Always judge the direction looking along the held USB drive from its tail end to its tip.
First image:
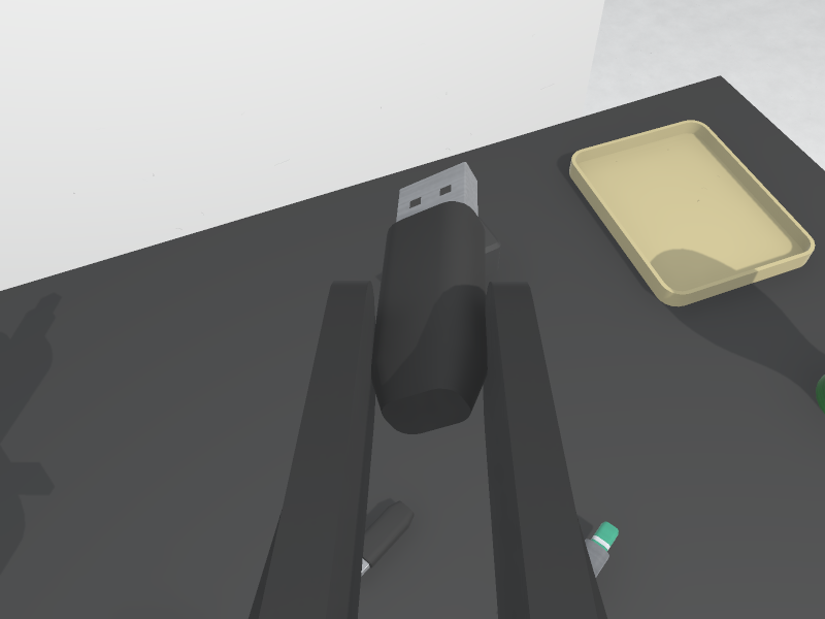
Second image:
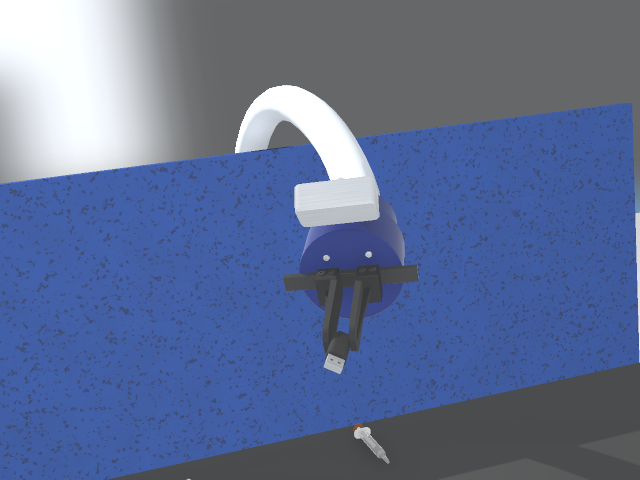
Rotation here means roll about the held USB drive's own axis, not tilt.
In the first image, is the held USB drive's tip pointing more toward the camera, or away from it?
Away
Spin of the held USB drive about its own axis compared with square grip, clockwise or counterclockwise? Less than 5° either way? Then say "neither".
Counterclockwise
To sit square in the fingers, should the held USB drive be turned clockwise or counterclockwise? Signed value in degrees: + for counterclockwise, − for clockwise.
-29
